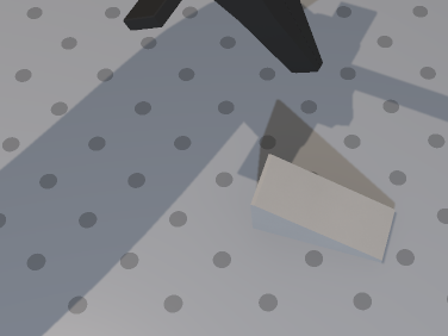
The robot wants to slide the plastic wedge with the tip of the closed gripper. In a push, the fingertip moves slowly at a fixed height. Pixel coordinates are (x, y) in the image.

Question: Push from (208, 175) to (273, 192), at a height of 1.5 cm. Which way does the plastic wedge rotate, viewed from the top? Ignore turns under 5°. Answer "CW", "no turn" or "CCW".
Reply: no turn

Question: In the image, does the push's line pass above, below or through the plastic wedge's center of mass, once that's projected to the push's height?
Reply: Through it
